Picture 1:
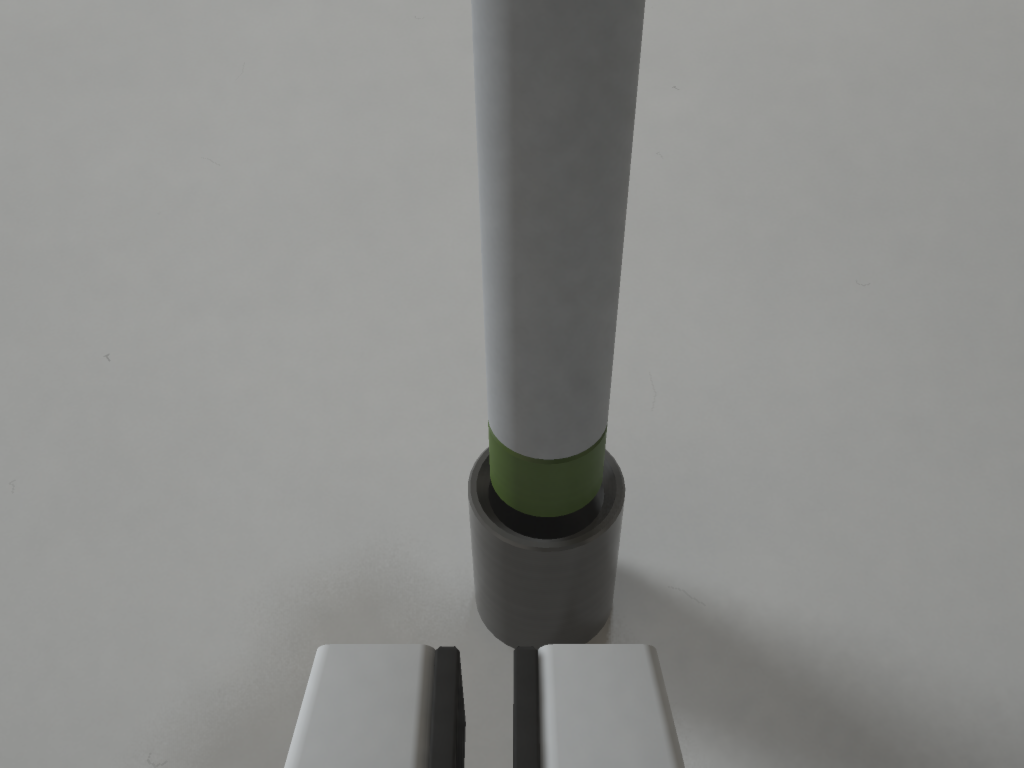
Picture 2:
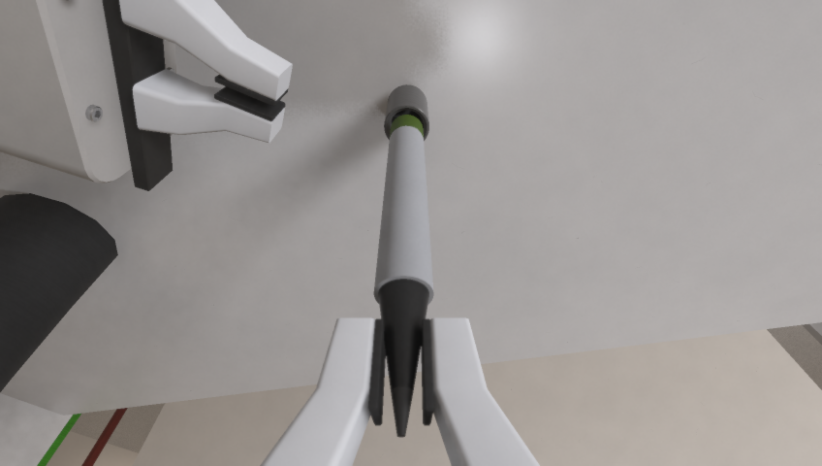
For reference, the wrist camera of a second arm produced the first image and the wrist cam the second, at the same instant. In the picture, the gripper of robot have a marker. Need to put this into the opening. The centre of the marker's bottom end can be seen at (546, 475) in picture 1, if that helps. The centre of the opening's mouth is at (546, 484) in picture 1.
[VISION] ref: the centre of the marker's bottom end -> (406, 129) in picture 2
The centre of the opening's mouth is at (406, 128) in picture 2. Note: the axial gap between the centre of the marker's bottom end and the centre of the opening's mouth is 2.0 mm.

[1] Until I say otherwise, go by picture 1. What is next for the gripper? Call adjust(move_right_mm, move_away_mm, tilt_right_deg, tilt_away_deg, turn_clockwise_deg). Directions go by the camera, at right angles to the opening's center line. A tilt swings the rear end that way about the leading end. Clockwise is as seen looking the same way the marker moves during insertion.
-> adjust(0.0, 0.0, 0, 0, 0)
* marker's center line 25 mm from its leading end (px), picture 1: (549, 351)
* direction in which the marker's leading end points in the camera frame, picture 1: [0.01, 0.70, 0.72]
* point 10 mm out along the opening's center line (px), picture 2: (406, 137)
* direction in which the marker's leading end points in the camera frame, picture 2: [0.00, -0.68, 0.73]
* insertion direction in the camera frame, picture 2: [0.00, -0.68, 0.74]
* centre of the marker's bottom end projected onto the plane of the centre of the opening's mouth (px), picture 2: (406, 128)
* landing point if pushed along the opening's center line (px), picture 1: (546, 484)
